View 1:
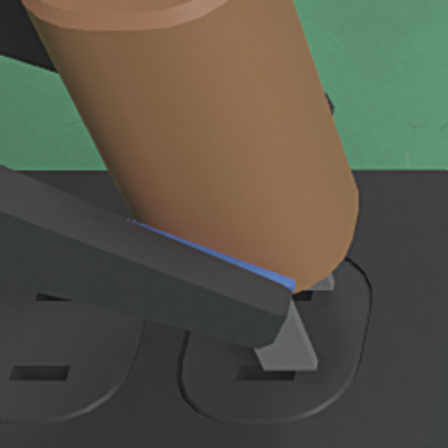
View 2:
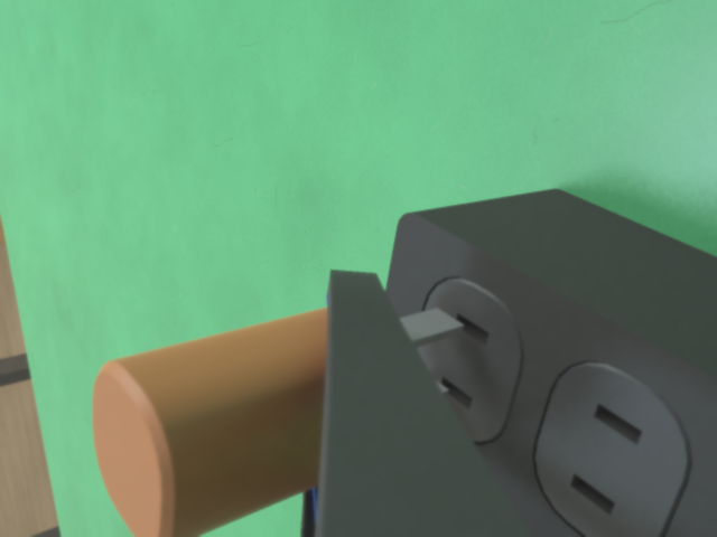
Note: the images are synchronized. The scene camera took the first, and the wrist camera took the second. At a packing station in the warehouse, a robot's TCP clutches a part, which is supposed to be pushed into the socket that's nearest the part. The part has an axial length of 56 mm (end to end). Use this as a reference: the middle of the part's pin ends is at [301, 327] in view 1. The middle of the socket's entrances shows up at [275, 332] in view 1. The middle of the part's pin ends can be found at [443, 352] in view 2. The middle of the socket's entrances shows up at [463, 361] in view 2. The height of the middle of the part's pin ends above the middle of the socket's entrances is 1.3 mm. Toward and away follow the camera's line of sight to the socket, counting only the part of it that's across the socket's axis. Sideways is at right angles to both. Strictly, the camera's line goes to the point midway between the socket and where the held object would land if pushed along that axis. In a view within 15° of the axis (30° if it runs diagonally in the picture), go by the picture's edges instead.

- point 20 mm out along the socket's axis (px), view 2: [372, 393]
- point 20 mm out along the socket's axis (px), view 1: [225, 218]
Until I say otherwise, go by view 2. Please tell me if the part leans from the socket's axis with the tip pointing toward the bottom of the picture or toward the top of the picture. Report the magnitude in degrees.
0 degrees
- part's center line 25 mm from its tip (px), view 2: [325, 391]
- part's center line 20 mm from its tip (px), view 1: [252, 212]
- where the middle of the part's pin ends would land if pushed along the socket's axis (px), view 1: [303, 333]
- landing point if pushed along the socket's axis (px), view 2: [448, 350]
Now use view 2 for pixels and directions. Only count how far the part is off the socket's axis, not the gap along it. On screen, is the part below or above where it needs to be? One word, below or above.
above
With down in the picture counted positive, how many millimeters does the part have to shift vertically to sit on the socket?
2.5 mm
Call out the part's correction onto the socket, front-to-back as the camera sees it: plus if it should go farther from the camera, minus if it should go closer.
-2.5 mm
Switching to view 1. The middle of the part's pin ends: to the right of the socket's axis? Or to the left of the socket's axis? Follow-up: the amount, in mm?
3.1 mm right
